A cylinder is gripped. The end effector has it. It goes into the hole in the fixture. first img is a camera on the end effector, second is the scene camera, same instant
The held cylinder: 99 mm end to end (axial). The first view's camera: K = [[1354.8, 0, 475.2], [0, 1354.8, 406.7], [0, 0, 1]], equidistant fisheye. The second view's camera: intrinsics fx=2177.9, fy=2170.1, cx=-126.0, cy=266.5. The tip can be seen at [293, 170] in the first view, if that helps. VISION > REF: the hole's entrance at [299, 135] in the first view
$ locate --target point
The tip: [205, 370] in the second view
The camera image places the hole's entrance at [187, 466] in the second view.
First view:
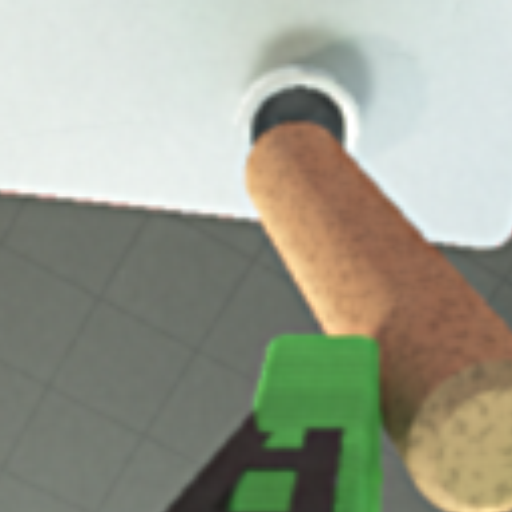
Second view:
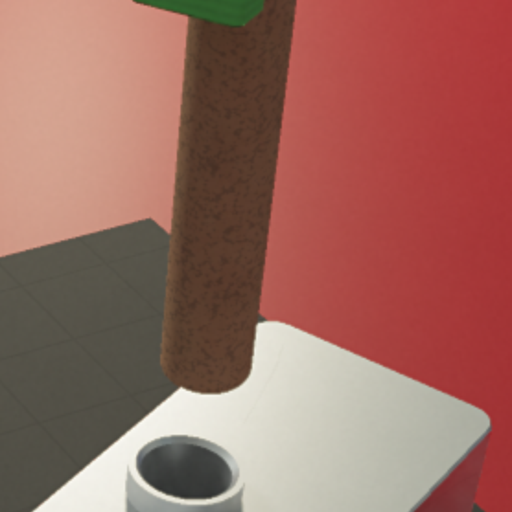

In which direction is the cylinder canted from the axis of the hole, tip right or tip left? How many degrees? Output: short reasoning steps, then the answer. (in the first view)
Tip at [293, 170]
50 mm back along its center line: [370, 275]
If it were straight, that would be at [306, 285]
The difference has a component of 65.4 px right
At about 7.99 px/mm, that's 65.4 / 7.99 = 8.2 mm
Its back end leans asin(8.2 / 50) = 9° that way, so its tip points left
So: left, 9 degrees
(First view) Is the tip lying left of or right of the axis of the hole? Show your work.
Tip at [293, 170], hole at [299, 135]
Gap along the axis ≈ 21.8 mm
Pushed straight in, it lands at [289, 134]
Its miss has a component of 9.8 px left
Scale that way ≈ 5.74 px/mm
Offset = 9.8 / 5.74 = 1.7 mm
So: left
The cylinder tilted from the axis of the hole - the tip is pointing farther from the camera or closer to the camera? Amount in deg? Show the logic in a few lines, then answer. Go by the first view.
Tip at [293, 170]
50 mm back along its center line: [370, 275]
If it were straight, that would be at [306, 285]
The difference has a component of 0.1 px closer to the camera
At about 7.42 px/mm, that's 0.1 / 7.42 = 0.0 mm
Its back end leans asin(0.0 / 50) = 0° that way
So: 0 degrees
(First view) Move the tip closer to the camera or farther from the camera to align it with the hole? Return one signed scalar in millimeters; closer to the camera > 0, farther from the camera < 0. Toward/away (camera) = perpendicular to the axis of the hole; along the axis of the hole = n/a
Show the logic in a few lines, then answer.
The first view: tip at [293, 170], hole at [299, 135]
The second view: tip at [205, 370], hole at [187, 466]
Let g be the gap along the axis, d the offset away from the first view's camera, and s the offset to the right in the first view
s ≈ -1.7 mm
In the first view it looks 5.4 mm out along the axis: 0.27 g + 0.96 d + 0.01 s = 5.4
In the second view it looks 18.1 mm out along the axis: 0.79 g + 0.12 d - 0.6 s = 18.1
Solving: g = 21.7 mm, d = -0.5 mm
So: -0.5
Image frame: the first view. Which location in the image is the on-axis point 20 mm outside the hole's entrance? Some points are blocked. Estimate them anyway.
[303, 167]
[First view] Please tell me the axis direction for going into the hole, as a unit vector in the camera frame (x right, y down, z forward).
[-0.16, -0.45, 0.88]
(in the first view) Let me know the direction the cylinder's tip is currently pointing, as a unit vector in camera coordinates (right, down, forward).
[-0.32, -0.42, 0.85]
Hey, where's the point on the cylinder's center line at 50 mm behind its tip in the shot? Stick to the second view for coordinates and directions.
[226, 160]
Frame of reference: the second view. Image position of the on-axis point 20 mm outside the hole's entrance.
[199, 382]
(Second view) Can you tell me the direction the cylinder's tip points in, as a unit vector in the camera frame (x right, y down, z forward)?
[0.03, 0.74, 0.67]
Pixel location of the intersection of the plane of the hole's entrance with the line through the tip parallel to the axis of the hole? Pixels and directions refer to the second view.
[191, 462]
